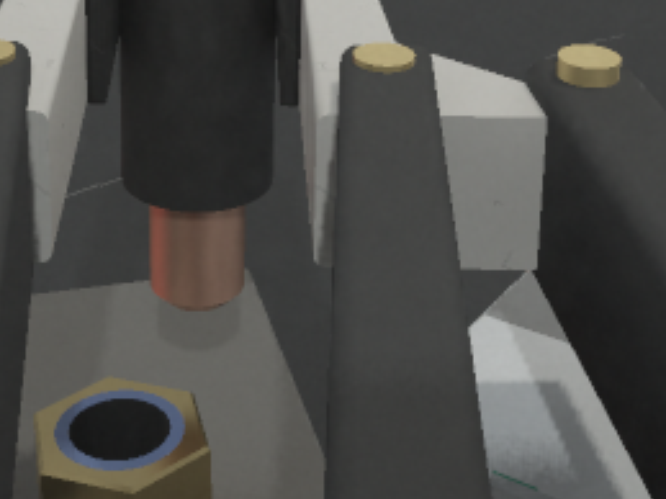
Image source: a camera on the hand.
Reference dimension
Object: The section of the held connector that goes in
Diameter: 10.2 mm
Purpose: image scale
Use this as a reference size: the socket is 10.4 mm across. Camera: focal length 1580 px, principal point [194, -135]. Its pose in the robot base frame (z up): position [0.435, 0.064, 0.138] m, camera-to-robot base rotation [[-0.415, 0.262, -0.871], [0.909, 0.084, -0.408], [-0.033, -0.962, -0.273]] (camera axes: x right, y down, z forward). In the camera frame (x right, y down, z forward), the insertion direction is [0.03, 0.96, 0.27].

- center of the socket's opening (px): [119, 428]
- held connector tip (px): [197, 293]
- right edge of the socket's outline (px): [170, 426]
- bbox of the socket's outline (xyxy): [68, 398, 170, 461]
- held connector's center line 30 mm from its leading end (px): [197, 33]
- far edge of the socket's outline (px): [119, 398]
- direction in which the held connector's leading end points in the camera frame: [0.00, 0.96, 0.28]
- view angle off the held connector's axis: 59 degrees
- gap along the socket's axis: 8.6 mm
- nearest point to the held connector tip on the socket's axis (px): [115, 354]
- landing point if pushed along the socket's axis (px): [199, 364]

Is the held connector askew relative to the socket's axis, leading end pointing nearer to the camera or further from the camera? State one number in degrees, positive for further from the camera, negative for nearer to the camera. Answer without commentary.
0

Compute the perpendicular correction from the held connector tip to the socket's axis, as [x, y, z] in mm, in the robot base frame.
[13.5, -2.9, 0.0]

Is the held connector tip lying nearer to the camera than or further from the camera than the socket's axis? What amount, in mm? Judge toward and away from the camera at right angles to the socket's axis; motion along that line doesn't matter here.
further, 10.7 mm

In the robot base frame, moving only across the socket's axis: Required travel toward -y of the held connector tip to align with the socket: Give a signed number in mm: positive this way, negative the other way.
2.9

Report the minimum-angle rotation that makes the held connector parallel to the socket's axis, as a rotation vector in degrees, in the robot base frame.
[2, 1, 0]

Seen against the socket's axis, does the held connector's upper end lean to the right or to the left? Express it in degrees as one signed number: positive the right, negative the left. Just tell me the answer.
2

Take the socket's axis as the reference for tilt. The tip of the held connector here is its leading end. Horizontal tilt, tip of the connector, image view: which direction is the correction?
Right
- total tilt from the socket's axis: 2 degrees
